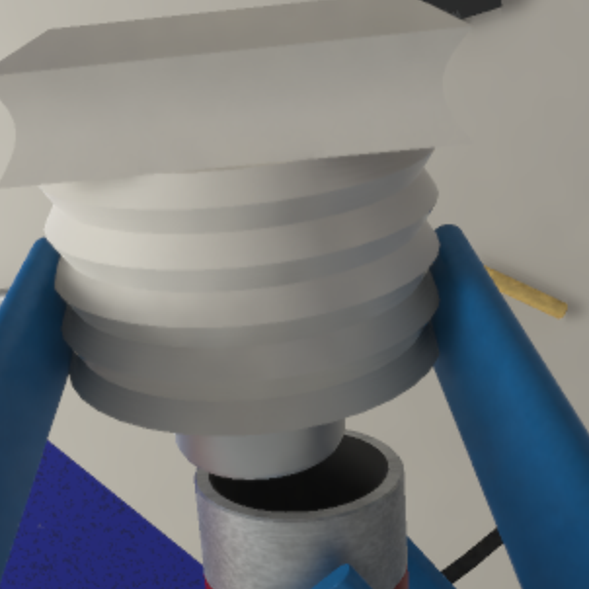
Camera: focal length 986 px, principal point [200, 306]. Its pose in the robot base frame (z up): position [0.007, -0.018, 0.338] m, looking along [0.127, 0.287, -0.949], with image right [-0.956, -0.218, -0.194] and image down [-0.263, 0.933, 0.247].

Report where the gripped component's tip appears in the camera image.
[260, 435]
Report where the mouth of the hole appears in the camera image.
[297, 468]
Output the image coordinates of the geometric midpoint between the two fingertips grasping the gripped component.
[247, 297]
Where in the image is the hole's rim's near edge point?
[302, 509]
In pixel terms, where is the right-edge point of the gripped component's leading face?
[341, 429]
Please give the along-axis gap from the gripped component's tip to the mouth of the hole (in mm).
9 mm
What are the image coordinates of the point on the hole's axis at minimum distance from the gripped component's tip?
[294, 418]
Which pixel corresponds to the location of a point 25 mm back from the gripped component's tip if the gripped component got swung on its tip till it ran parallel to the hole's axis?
[248, 289]
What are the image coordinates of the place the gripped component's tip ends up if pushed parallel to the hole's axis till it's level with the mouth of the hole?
[264, 486]
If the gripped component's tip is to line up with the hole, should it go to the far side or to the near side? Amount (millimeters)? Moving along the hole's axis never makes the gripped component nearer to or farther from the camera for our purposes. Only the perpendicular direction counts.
far side, 6 mm
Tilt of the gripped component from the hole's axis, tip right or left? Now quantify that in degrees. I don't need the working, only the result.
0°
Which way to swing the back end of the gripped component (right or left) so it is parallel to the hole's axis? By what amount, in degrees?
0°
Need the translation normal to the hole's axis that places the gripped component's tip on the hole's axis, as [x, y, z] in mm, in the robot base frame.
[-4.5, -1.8, -6.7]
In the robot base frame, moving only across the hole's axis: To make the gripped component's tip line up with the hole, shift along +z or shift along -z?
-z
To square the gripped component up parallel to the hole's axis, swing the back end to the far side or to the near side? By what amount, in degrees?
far side, 5°
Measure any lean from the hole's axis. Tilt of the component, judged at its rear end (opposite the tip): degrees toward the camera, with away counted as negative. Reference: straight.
5°
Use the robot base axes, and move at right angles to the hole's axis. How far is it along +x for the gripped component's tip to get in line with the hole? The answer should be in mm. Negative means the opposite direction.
-4
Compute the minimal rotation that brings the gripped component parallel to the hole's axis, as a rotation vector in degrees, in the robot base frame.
[5, 2, 0]
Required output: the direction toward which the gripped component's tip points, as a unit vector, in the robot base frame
[-0.30, 0.94, -0.14]
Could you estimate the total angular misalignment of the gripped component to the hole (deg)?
5°
